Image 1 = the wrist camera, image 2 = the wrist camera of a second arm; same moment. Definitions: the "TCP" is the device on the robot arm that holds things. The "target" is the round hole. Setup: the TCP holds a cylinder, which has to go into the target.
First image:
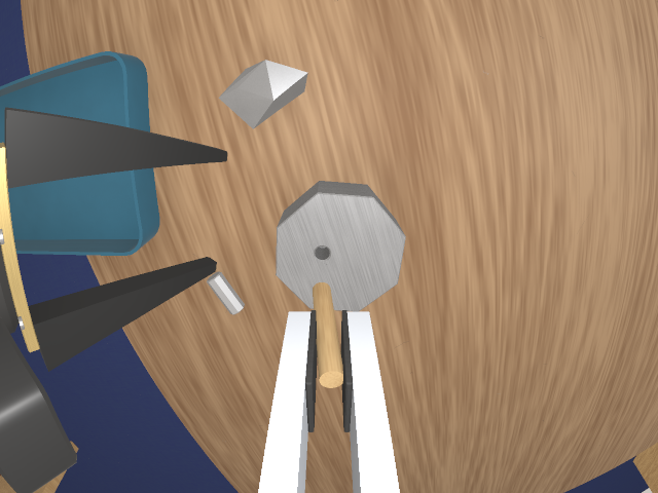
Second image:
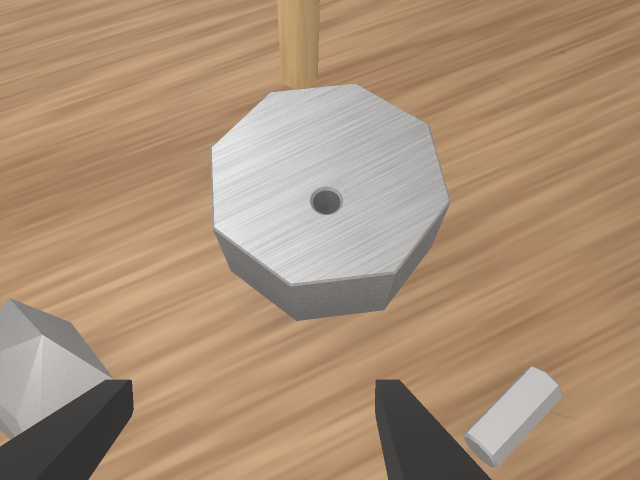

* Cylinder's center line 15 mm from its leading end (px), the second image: (298, 13)
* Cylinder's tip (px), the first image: (321, 290)
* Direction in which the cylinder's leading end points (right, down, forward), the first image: [-0.08, -0.43, 0.90]
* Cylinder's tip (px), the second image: (299, 76)
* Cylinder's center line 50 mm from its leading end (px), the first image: (331, 373)
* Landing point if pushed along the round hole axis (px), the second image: (307, 202)
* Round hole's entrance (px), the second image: (326, 200)
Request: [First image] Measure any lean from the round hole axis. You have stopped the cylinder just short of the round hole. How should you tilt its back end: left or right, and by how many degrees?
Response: Left, 5°
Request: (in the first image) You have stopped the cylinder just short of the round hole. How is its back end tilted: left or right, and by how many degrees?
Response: Right, 5°
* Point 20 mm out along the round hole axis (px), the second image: (326, 163)
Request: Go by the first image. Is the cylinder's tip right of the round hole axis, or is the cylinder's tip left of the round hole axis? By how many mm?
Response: Right, 0.4 mm
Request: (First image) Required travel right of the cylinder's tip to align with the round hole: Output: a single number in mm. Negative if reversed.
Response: -0.4
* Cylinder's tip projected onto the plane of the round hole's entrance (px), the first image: (323, 244)
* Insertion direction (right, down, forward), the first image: [0.00, -0.38, 0.93]
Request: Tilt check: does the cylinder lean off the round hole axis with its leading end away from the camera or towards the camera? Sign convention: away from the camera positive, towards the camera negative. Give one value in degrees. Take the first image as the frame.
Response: -3
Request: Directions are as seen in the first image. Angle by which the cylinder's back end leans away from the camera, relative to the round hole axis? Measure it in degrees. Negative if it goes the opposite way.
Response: 3
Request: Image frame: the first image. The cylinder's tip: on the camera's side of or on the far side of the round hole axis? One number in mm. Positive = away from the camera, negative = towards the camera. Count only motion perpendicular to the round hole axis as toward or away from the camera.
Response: -5.9
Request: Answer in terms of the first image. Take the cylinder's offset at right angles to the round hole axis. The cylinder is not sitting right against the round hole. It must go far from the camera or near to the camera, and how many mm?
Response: Far from the camera, by 5.9 mm.
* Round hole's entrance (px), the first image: (322, 253)
